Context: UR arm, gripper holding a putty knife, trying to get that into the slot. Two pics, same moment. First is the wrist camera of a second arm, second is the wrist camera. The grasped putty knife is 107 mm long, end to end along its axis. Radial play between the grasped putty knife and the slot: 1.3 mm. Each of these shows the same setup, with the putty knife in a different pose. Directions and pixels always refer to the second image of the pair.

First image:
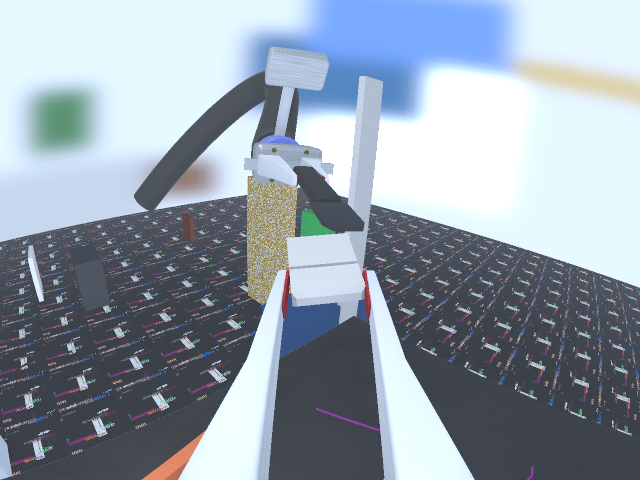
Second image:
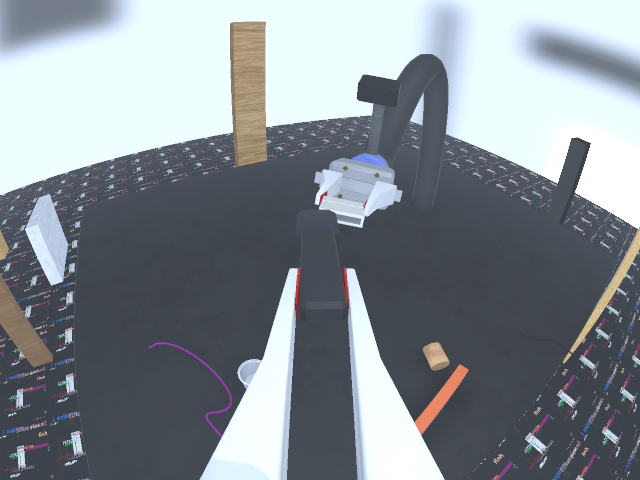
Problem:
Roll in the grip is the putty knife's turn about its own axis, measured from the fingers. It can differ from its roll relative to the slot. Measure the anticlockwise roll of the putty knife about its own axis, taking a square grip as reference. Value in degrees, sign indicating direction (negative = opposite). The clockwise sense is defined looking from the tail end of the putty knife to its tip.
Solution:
0
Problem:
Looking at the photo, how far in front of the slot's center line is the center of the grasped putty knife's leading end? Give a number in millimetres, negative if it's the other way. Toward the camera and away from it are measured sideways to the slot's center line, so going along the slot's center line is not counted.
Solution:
2
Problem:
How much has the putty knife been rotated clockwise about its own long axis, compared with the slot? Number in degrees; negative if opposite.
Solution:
-10
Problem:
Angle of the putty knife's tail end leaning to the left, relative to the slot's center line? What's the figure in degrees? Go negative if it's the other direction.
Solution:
-9
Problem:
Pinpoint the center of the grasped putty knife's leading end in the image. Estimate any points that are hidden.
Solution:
[315, 210]
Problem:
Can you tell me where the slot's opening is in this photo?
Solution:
[340, 217]
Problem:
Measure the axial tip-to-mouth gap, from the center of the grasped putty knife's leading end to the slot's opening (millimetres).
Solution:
3 mm

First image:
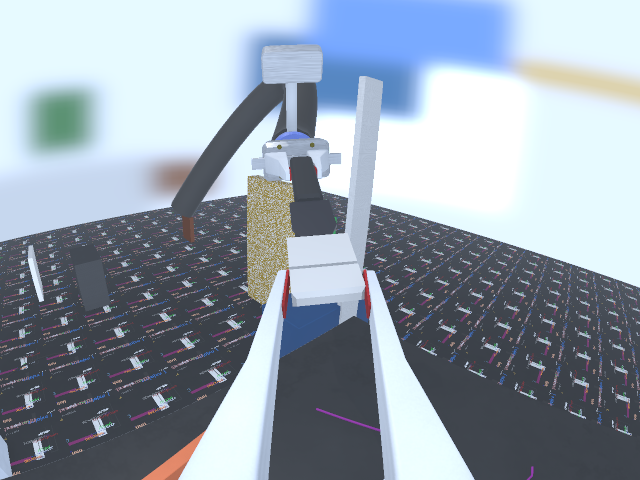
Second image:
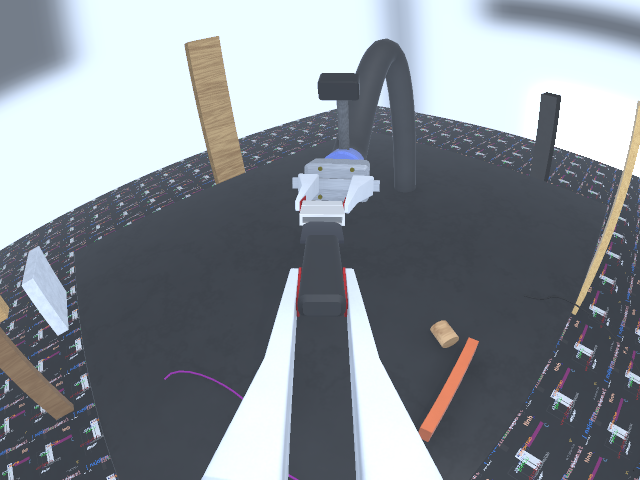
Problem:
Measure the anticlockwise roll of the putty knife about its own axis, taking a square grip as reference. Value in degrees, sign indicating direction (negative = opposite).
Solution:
0
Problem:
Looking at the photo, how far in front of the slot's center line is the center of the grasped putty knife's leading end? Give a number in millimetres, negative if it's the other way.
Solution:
0
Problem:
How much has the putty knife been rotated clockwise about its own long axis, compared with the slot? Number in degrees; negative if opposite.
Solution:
0
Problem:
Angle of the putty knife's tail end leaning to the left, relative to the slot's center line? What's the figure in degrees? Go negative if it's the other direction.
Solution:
0
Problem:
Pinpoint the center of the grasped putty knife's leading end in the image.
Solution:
[322, 222]
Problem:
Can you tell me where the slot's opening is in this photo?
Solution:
[322, 220]
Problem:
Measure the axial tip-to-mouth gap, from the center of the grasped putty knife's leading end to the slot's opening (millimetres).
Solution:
5 mm

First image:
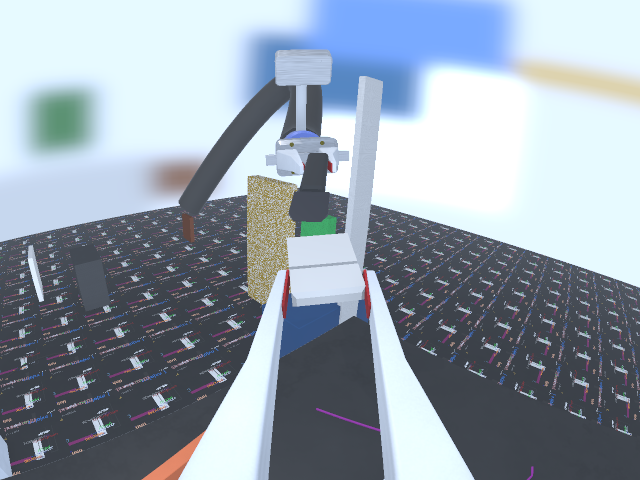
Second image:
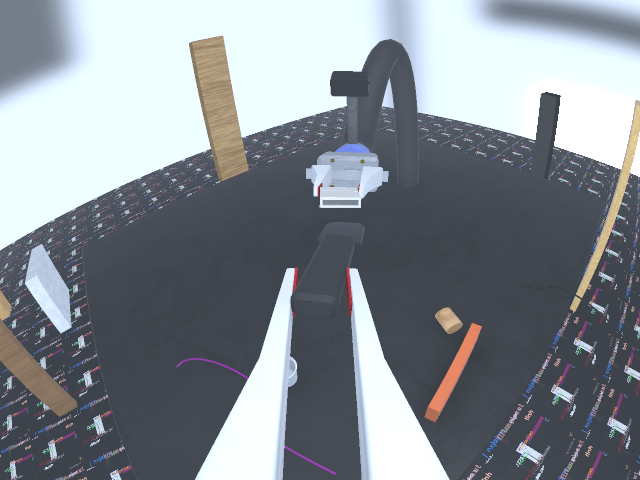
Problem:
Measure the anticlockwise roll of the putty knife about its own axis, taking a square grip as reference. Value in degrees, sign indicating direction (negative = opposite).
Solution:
0
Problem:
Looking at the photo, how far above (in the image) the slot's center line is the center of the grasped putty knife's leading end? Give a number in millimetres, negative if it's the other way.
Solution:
-6
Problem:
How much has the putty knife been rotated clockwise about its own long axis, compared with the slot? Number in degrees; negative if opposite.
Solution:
0
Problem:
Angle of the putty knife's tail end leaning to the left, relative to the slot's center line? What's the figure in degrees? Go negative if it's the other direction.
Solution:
11
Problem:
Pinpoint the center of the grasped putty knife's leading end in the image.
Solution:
[346, 223]
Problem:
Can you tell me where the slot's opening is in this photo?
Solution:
[340, 202]
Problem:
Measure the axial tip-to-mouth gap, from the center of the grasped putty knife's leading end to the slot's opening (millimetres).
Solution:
31 mm
